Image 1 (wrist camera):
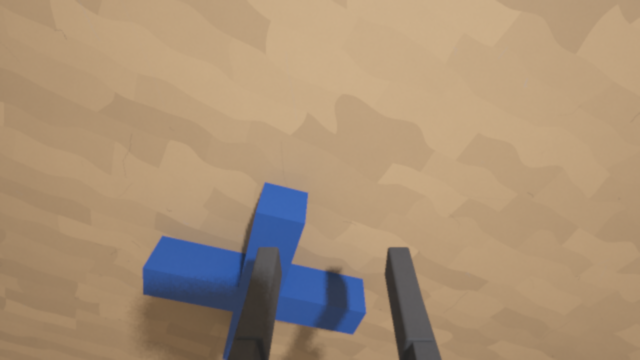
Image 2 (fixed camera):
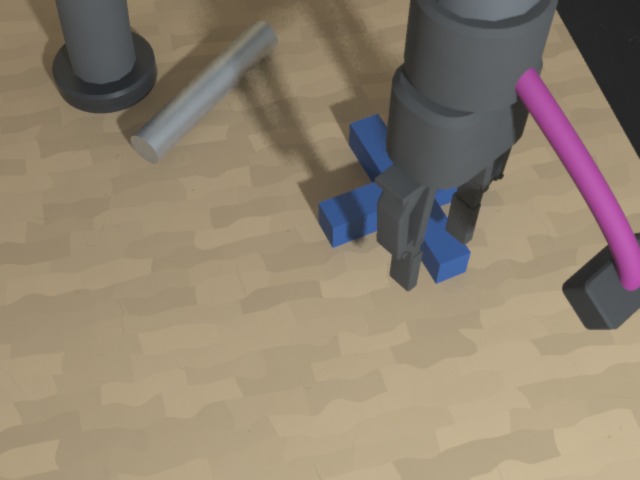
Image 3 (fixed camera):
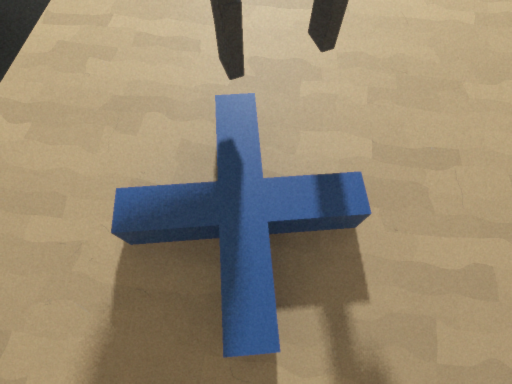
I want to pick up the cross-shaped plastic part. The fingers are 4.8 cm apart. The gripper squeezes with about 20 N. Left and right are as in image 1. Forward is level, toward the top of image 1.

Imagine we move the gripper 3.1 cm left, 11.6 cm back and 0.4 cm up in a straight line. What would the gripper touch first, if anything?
Nothing
